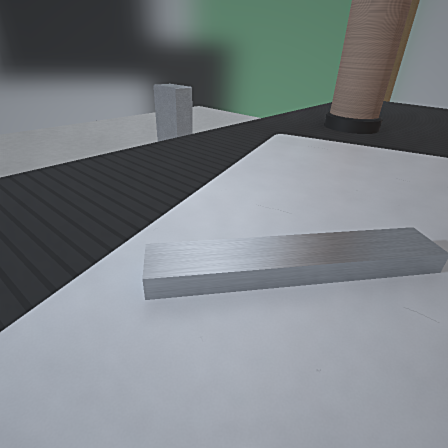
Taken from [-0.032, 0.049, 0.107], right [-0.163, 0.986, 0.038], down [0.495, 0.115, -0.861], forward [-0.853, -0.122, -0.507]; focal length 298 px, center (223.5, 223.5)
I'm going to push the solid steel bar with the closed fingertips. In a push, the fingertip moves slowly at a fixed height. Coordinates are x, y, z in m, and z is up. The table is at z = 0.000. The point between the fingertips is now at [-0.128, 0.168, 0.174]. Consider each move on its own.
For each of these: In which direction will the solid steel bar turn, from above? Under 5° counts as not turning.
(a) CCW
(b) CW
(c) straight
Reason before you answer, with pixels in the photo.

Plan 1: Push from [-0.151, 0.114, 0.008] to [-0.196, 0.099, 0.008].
Center of mass: [297, 258]
Path: [388, 295] to [340, 241]
Looking along the push, its line passes 0.033 m right of the center of mass.
Pushing on the right turns it counterclockwise.
Answer: a

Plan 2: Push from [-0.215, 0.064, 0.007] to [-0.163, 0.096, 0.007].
Center of mass: [297, 258]
Path: [282, 220] to [344, 275]
Looking along the push, its line passes 0.015 m left of the center of mass.
Pushing on the left turns it clockwise.
Answer: b

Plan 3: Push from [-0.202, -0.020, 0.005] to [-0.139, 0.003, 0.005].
Center of mass: [297, 258]
Path: [159, 218] to [159, 284]
Looking along the push, its line passes 0.076 m right of the center of mass.
Pushing on the right turns it counterclockwise.
Answer: a

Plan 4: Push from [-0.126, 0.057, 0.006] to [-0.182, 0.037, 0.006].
Center of mass: [297, 258]
Path: [267, 319] to [238, 243]
Looking along the push, its line passes 0.030 m left of the center of mass.
Pushing on the left turns it clockwise.
Answer: b

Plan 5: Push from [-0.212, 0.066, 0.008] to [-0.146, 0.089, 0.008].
Center of mass: [297, 258]
Path: [286, 220] to [336, 293]
Looking along the push, its line passes 0.007 m left of the center of mass.
Pushing on the left turns it clockwise.
Answer: b

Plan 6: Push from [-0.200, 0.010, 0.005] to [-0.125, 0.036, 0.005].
Center of mass: [297, 258]
Path: [201, 224] to [219, 315]
Looking along the push, its line passes 0.050 m right of the center of mass.
Pushing on the right turns it counterclockwise.
Answer: a

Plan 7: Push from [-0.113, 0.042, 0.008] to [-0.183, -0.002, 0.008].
Center of mass: [297, 258]
Path: [228, 334] to [175, 231]
Looking along the push, its line passes 0.057 m left of the center of mass.
Pushing on the left turns it clockwise.
Answer: b
